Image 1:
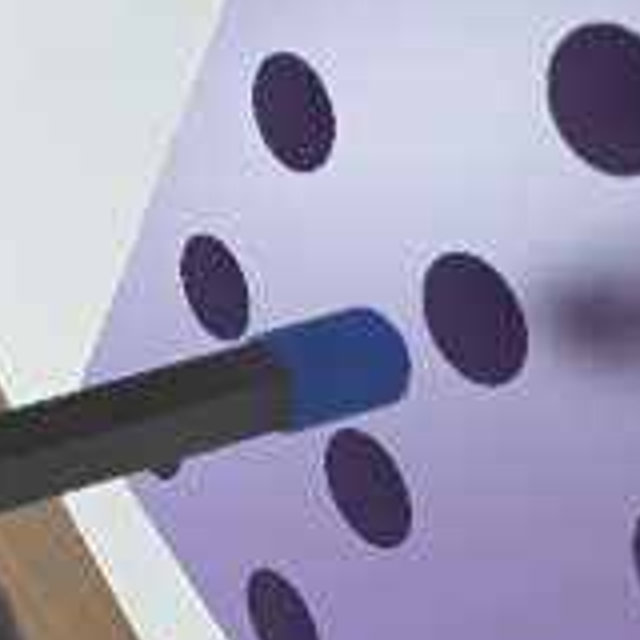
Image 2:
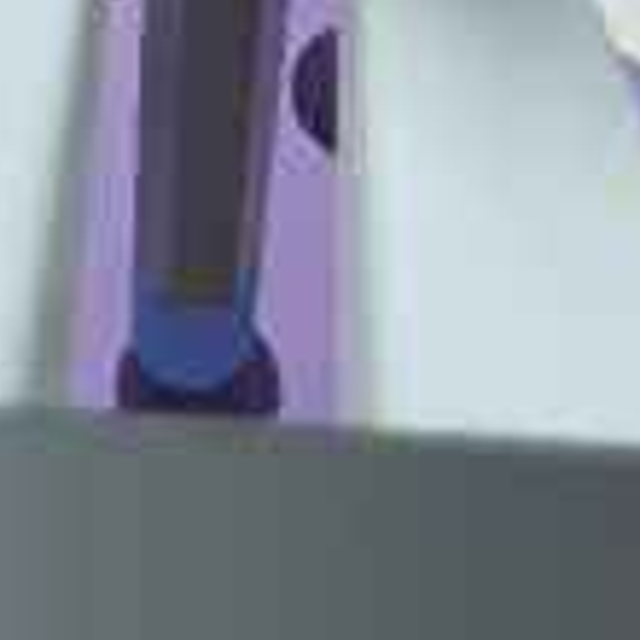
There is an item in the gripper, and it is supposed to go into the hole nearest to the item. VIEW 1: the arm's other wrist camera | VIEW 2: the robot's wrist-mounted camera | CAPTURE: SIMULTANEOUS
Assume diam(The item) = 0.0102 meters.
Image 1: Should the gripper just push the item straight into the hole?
Yes. It's lined up and straight, so push it straight in.

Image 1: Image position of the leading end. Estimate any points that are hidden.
(381, 352)

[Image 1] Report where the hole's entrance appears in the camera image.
(472, 319)

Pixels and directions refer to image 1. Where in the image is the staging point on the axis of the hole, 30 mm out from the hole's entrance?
(217, 395)

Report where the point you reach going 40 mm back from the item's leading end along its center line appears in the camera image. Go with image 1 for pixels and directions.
(26, 454)

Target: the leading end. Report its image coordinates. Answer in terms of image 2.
(191, 330)

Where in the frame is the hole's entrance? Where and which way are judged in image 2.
(198, 388)

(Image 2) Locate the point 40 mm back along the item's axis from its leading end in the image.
(210, 83)

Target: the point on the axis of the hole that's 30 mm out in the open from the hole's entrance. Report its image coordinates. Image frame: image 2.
(207, 222)

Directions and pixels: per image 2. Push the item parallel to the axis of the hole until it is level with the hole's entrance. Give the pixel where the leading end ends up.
(188, 387)

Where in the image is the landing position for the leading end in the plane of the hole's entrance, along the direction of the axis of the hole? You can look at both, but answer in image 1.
(471, 325)
